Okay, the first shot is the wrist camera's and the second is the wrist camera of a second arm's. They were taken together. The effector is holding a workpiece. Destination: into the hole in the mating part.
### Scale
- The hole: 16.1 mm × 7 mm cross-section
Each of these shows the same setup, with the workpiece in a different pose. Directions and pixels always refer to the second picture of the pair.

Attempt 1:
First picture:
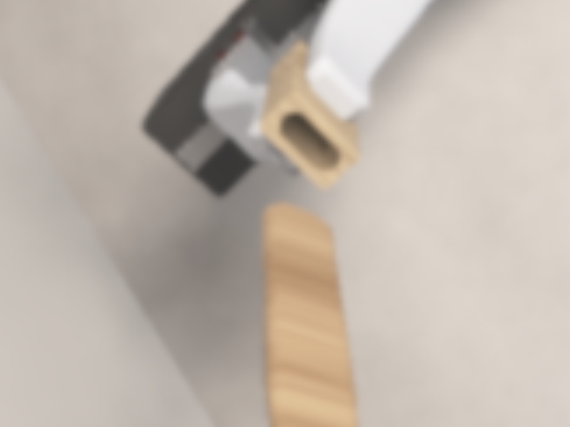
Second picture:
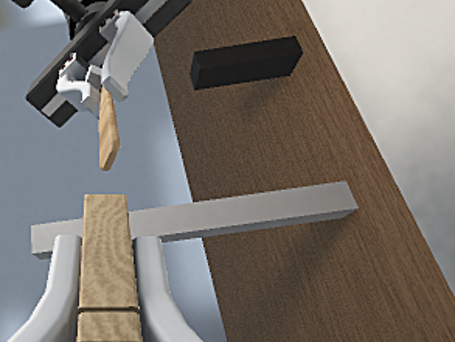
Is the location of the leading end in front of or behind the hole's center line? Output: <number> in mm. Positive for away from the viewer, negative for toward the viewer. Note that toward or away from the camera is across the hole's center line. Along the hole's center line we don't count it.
-0.1
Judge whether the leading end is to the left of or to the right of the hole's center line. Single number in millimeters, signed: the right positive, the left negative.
2.3
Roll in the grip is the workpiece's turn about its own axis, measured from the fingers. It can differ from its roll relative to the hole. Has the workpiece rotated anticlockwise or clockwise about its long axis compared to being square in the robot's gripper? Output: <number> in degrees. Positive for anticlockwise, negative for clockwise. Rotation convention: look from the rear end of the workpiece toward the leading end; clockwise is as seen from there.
-24
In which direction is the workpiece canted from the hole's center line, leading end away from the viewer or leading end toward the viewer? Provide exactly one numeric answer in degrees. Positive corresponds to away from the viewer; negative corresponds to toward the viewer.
-5

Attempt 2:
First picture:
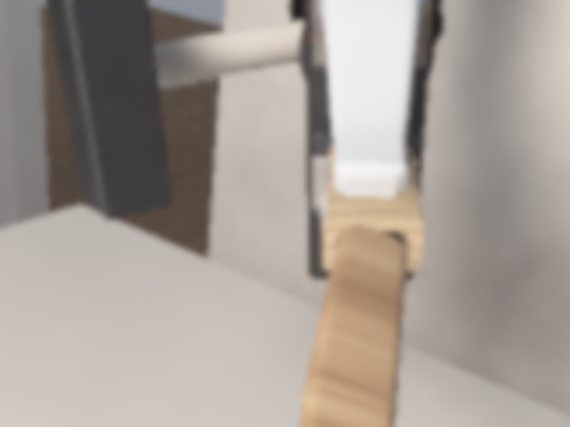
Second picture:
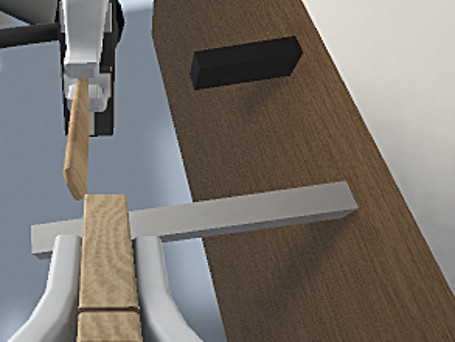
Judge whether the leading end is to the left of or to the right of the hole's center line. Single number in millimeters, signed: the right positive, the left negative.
-9.8
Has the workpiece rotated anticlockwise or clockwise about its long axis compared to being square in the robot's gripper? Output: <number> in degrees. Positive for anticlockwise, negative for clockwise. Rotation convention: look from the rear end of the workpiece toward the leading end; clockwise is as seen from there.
-20
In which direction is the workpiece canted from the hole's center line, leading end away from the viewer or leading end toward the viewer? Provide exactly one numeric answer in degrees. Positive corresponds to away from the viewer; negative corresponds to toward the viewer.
4

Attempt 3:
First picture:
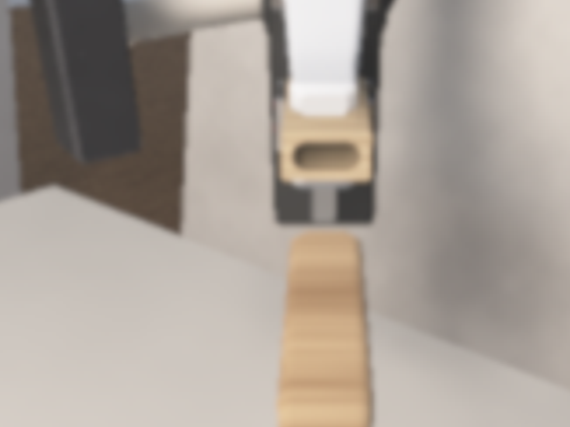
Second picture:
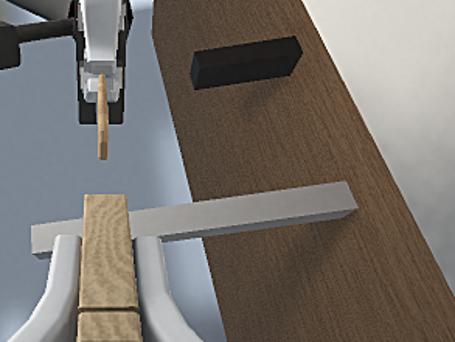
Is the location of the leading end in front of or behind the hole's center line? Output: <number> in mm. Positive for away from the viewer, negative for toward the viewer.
0.0
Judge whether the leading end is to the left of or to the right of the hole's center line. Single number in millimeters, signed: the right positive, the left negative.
0.0
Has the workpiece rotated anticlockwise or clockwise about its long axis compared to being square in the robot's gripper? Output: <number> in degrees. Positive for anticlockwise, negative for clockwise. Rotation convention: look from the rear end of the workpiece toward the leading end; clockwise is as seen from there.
0
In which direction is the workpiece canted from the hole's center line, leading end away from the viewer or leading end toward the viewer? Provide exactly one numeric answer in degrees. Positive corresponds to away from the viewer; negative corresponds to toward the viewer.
0

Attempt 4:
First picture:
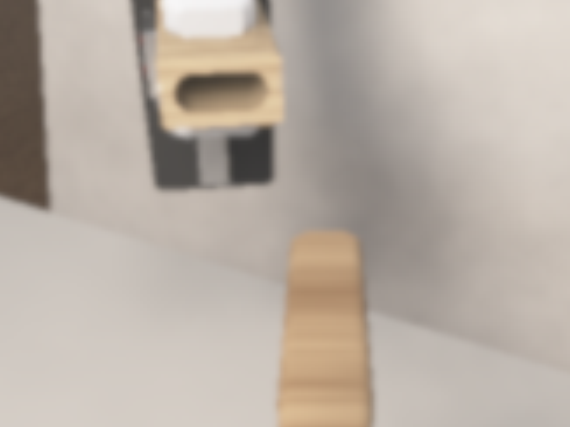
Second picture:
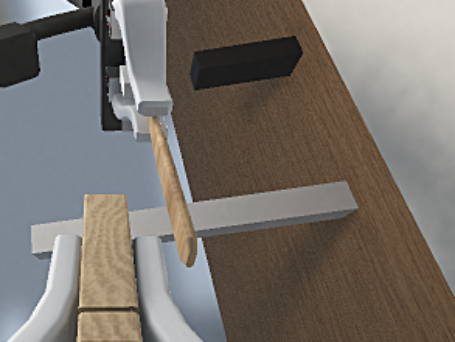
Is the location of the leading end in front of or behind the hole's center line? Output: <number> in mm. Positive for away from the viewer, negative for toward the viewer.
22.7
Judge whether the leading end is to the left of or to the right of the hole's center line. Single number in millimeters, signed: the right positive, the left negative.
23.7
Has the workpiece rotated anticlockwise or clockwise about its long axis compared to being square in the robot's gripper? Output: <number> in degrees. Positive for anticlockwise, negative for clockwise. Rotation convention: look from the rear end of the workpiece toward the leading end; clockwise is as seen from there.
0
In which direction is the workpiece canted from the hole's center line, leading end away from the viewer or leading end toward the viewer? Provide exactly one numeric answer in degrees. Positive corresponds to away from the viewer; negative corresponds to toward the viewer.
9

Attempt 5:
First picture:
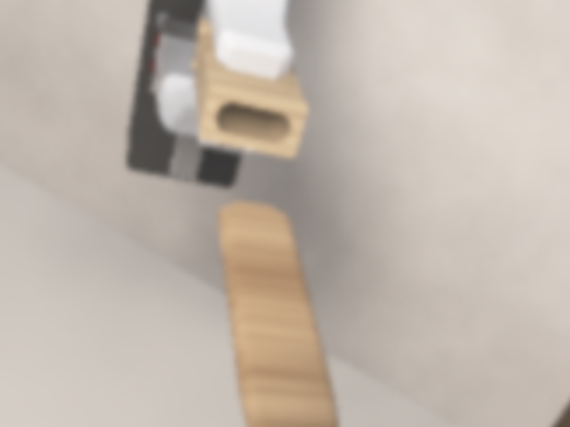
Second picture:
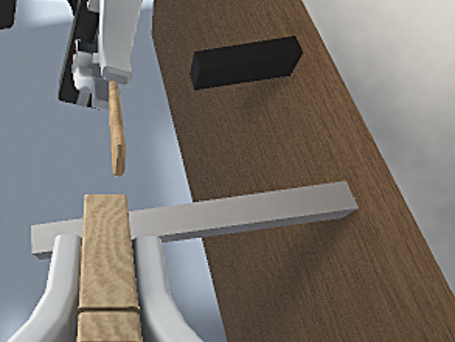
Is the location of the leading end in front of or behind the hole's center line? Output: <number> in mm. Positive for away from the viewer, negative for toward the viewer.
-1.1
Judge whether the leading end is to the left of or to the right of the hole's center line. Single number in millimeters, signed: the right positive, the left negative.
5.5
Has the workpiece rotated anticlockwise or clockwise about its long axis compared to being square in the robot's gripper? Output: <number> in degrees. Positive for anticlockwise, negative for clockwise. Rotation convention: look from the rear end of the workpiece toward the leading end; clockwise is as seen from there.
-14
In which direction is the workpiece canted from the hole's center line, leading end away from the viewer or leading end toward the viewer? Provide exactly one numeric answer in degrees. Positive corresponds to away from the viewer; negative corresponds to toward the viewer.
0
